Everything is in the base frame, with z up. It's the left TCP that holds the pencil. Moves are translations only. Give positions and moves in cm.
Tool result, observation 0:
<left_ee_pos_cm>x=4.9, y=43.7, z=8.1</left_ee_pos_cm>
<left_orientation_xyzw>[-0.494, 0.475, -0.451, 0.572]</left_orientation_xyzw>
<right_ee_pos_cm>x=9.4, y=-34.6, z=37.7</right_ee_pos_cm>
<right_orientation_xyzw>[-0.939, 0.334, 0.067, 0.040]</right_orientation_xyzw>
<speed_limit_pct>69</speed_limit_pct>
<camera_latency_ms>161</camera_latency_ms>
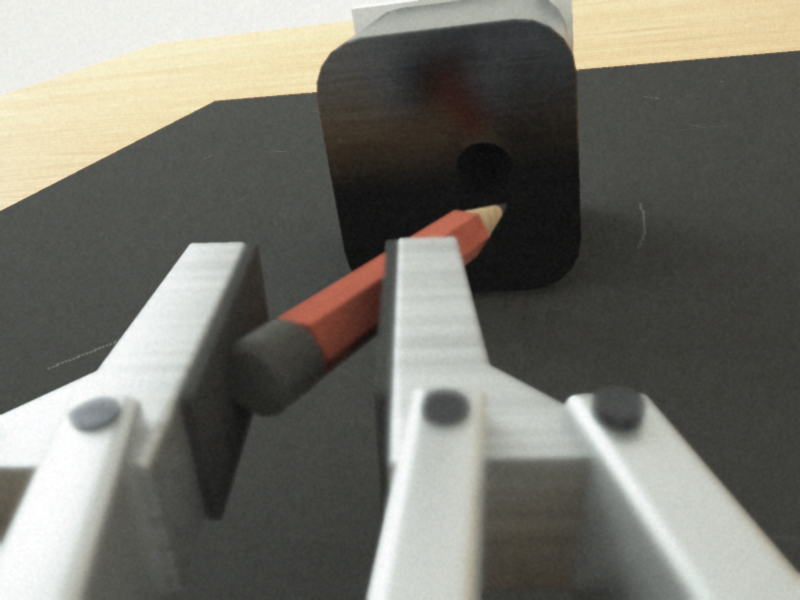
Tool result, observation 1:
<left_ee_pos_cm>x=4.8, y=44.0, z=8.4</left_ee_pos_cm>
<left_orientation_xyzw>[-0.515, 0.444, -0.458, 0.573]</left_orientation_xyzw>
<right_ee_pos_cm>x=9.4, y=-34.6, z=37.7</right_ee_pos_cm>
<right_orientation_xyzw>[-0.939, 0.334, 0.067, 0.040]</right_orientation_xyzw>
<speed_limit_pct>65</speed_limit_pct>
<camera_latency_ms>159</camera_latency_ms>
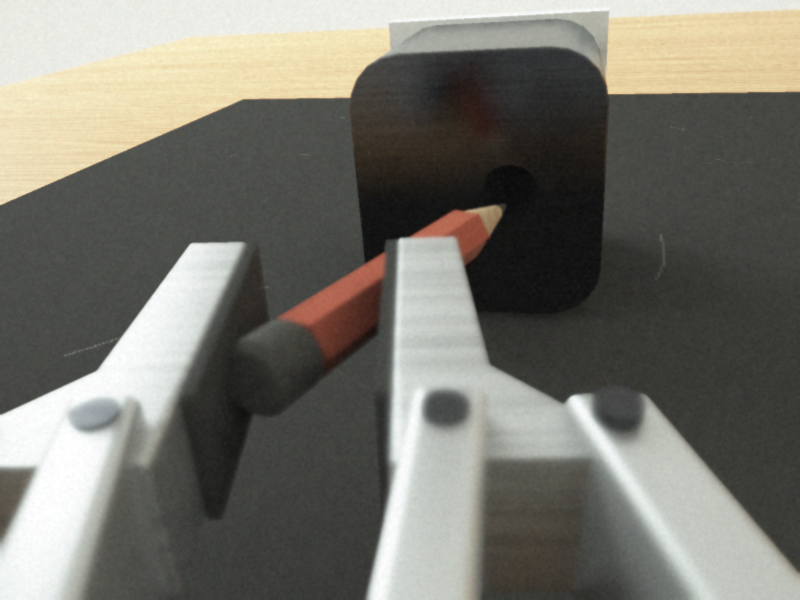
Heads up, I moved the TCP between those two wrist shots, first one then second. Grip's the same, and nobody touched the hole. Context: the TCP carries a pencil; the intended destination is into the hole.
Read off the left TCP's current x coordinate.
4.8 cm
